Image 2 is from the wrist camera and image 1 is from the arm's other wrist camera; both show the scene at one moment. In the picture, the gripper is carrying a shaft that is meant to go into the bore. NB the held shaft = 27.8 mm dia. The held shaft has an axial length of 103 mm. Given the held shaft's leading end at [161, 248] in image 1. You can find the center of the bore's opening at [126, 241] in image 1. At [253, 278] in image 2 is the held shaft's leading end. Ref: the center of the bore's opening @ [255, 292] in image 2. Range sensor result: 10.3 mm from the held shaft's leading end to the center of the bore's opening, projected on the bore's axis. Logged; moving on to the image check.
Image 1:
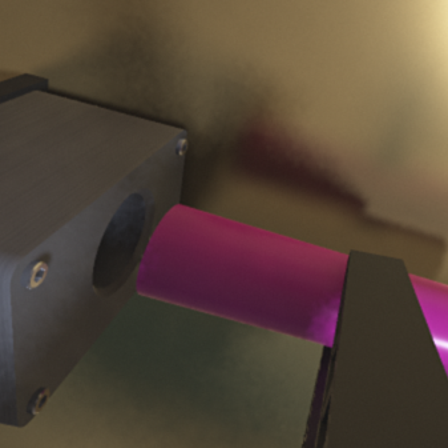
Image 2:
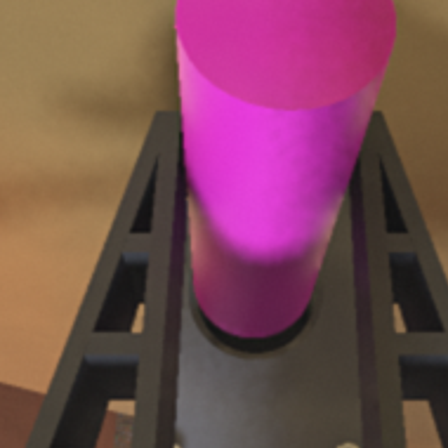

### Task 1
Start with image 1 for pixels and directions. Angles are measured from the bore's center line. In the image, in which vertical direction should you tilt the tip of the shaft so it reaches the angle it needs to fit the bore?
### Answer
Down
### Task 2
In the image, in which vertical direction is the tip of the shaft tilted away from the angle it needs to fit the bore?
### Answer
Up
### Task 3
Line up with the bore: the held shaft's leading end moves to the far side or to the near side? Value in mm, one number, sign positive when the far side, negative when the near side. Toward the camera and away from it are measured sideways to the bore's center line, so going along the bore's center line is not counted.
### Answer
0.3
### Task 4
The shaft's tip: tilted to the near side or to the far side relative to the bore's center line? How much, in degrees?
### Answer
near side, 2°
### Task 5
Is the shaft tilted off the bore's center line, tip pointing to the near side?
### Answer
yes
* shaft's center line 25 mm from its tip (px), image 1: [243, 272]
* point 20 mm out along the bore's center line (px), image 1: [194, 257]
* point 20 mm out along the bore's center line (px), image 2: [254, 264]
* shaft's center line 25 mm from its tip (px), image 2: [258, 239]
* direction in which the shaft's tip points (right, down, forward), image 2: [-0.06, 0.47, 0.88]
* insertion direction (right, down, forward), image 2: [0.00, 0.47, 0.88]
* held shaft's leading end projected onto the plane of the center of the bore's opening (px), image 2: [253, 292]
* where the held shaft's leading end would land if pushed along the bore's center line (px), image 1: [126, 240]
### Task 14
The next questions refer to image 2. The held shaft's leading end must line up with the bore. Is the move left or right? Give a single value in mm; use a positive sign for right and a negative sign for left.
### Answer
0.5
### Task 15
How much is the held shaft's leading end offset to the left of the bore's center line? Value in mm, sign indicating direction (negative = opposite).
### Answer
0.5
